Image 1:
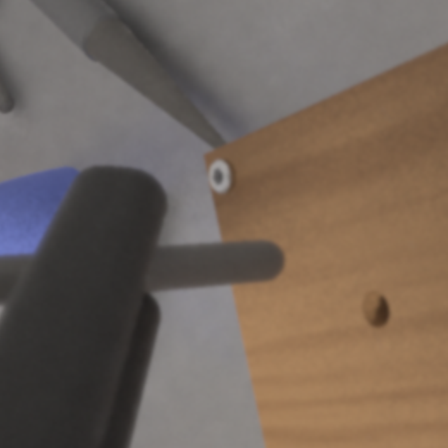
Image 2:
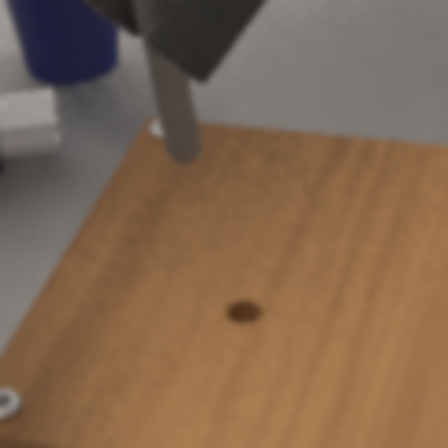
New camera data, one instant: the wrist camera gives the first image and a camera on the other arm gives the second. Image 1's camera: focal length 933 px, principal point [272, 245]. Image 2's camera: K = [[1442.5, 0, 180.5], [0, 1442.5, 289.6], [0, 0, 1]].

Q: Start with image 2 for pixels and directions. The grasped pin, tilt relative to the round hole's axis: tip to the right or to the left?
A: right
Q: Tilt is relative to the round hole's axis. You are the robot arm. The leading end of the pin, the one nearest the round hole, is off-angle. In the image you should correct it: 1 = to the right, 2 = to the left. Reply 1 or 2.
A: 2
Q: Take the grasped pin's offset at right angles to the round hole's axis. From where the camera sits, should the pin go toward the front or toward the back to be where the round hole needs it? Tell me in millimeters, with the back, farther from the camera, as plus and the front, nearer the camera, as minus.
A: -9.9 mm
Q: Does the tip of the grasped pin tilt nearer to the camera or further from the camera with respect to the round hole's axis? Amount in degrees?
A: 1° further
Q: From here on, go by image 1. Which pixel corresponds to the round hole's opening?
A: [375, 309]
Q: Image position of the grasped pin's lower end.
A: [280, 259]
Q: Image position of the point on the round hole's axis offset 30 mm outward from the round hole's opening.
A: [225, 345]
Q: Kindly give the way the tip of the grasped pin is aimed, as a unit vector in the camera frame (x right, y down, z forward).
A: [0.81, -0.05, 0.59]
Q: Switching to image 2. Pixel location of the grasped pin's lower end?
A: [187, 161]
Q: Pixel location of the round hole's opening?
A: [243, 312]
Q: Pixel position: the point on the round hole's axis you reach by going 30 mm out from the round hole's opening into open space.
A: [233, 152]
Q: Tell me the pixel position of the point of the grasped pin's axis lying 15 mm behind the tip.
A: [169, 78]
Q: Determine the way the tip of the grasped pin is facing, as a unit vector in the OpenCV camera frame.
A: [0.17, 0.76, 0.62]
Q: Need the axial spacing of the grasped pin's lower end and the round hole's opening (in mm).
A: 22.9
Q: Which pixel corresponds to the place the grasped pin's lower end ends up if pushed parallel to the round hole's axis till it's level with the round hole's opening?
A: [197, 278]
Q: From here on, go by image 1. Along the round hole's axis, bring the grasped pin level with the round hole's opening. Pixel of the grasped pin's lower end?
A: [394, 239]
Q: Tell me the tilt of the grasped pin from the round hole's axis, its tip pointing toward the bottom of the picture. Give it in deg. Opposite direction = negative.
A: 5
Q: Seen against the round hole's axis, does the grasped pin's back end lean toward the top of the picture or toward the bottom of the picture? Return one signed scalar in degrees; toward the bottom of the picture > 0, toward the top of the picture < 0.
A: -5
